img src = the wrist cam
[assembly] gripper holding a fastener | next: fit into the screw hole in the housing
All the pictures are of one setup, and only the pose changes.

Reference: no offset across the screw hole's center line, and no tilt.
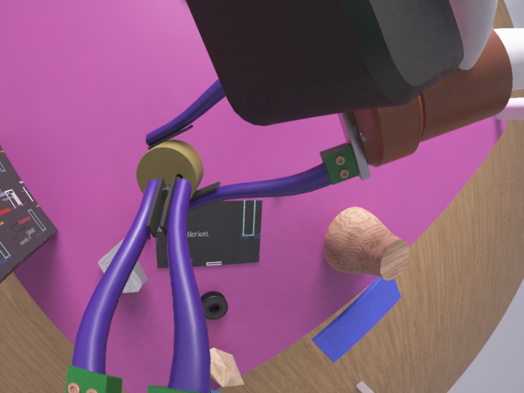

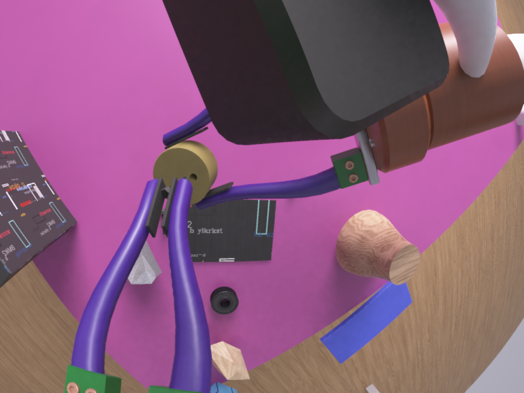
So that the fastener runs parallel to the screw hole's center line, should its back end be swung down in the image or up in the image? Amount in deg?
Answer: up, 1°

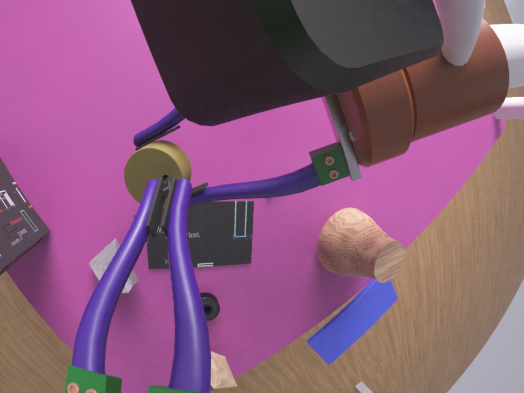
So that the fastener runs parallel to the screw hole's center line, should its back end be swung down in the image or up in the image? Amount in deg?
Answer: up, 1°

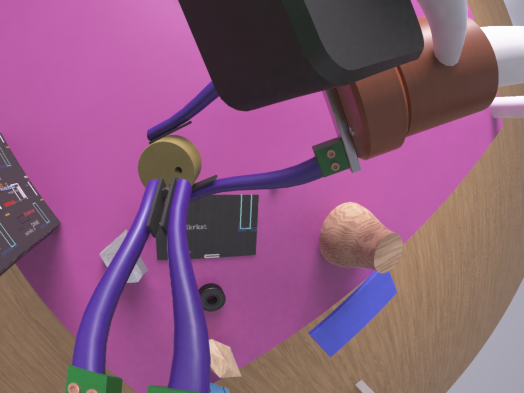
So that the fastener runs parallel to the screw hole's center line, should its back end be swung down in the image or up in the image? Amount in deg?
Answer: 0°
